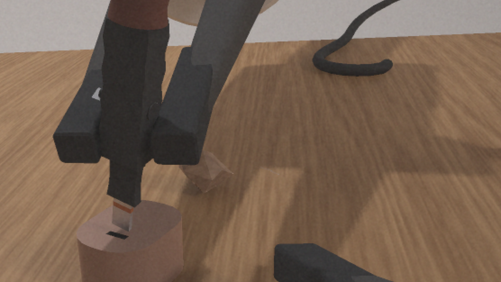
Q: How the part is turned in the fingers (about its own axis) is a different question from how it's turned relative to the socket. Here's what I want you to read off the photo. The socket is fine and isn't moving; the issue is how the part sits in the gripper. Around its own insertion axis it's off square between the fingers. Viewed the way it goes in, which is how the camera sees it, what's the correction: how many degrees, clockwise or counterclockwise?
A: 19 degrees counterclockwise
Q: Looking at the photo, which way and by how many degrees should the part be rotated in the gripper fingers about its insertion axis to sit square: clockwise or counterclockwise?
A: counterclockwise, 19°
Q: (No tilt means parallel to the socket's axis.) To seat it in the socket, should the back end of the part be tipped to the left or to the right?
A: left
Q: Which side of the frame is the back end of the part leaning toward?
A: Right
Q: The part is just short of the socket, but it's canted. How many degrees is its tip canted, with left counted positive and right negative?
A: +7°
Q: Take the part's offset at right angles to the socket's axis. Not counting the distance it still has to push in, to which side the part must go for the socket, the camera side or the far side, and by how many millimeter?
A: To the camera side, 1.2 mm.
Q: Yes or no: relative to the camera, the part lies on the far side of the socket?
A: Yes
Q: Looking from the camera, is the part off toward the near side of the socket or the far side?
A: Far side
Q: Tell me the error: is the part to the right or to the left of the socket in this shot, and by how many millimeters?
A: To the right, 1.2 millimeters
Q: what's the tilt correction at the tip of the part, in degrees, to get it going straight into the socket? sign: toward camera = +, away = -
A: +14°
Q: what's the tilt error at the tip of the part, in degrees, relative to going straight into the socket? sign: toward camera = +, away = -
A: -14°
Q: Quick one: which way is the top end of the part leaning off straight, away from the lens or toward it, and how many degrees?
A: Toward the lens, 14°
